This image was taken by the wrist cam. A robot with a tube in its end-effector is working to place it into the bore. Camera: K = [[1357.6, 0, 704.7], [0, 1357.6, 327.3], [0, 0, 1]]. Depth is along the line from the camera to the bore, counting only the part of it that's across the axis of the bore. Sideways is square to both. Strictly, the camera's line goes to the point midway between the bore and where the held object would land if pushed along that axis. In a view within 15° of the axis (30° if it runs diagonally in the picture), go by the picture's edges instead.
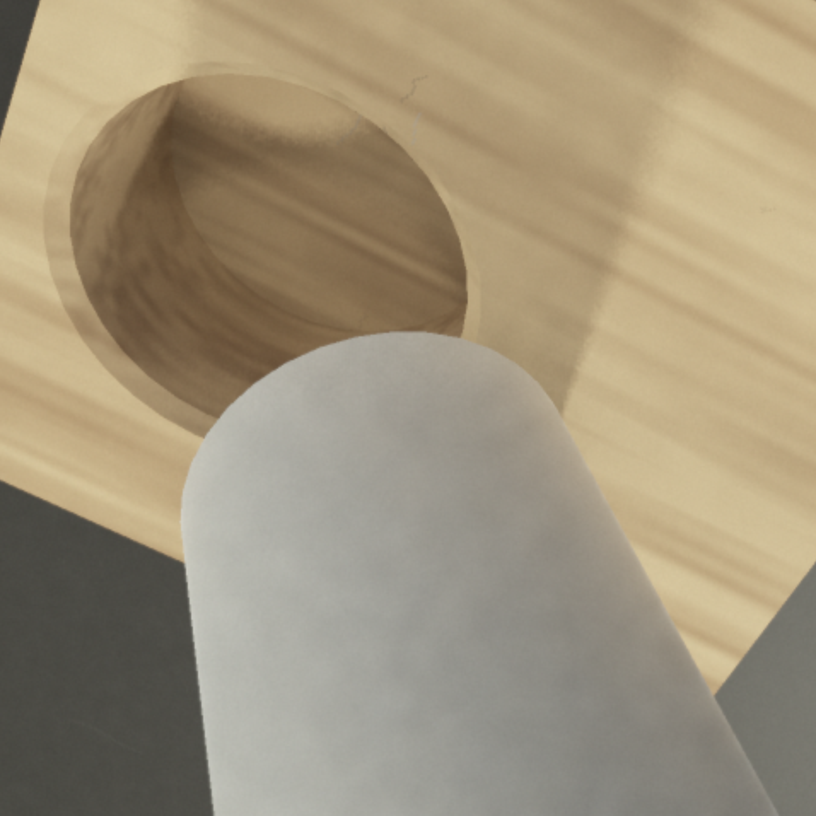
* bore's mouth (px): (262, 276)
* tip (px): (385, 499)
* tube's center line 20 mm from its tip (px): (431, 640)
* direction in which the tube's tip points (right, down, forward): [-0.38, -0.48, 0.79]
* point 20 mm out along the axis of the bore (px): (176, 380)
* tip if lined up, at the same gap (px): (203, 347)
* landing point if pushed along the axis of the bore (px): (425, 418)
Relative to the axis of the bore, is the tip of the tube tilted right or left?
left
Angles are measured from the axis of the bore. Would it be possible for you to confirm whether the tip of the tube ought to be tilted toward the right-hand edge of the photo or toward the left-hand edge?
It ought to be tilted toward the right-hand edge.
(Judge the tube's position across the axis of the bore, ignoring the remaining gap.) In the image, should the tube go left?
Yes
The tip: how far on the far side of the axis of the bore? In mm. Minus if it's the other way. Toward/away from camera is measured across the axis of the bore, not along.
4.7
